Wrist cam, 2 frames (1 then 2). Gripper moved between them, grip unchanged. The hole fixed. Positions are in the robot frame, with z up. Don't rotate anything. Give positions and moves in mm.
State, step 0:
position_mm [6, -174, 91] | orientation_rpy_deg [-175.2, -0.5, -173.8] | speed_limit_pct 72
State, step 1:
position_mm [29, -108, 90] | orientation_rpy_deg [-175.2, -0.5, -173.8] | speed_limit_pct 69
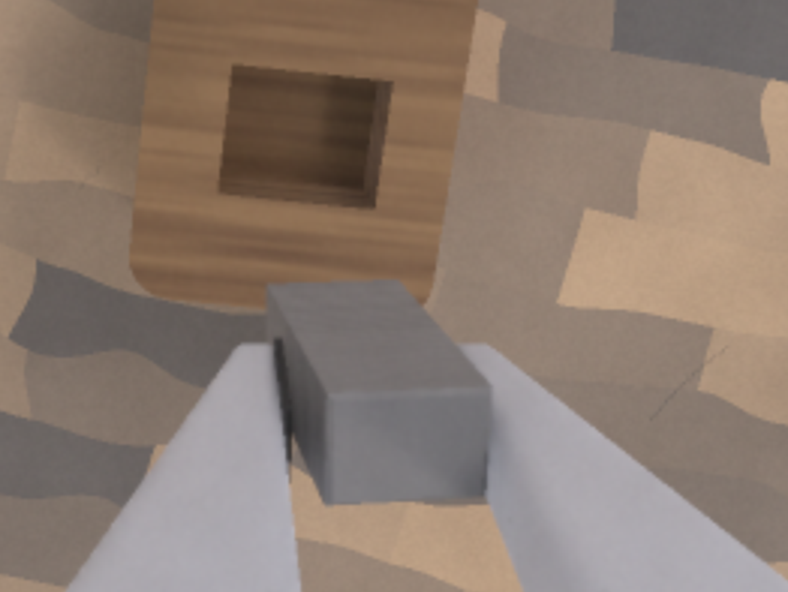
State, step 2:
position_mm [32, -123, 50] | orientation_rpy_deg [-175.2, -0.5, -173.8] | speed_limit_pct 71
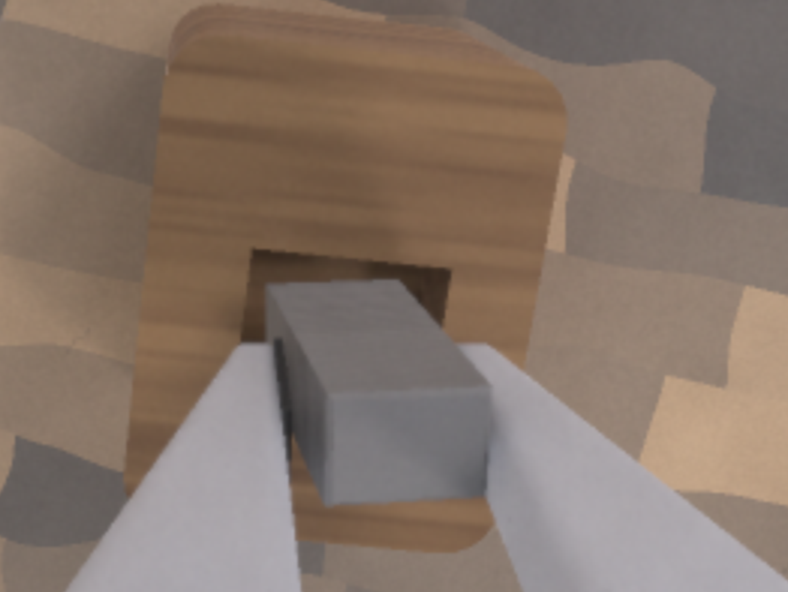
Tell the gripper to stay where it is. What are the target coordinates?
[32, -123, 50]

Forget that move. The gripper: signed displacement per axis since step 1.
[3, -15, -40]
